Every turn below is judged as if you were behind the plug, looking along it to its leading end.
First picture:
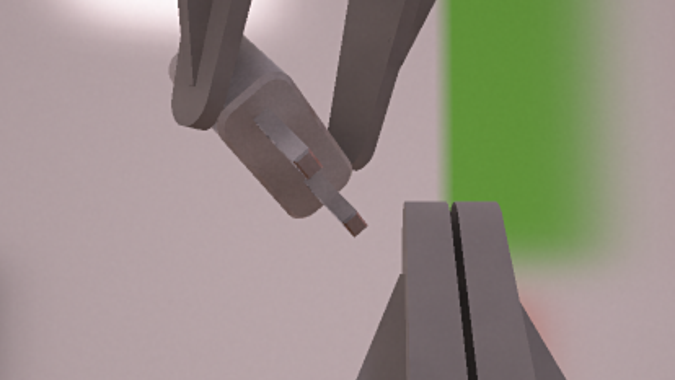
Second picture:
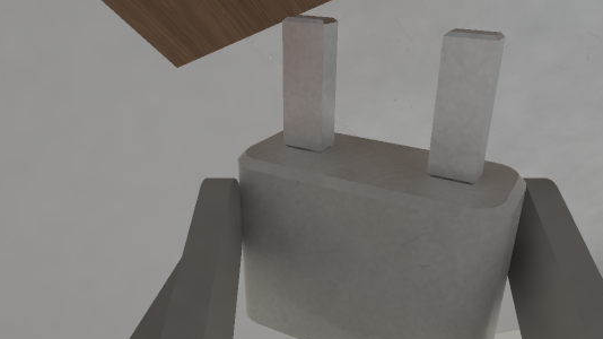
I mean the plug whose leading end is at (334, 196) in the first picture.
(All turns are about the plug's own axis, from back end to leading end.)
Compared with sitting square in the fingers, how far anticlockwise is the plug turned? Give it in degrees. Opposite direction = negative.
28
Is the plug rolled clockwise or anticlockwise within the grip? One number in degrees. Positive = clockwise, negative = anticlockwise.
-28
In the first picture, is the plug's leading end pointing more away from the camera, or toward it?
Toward
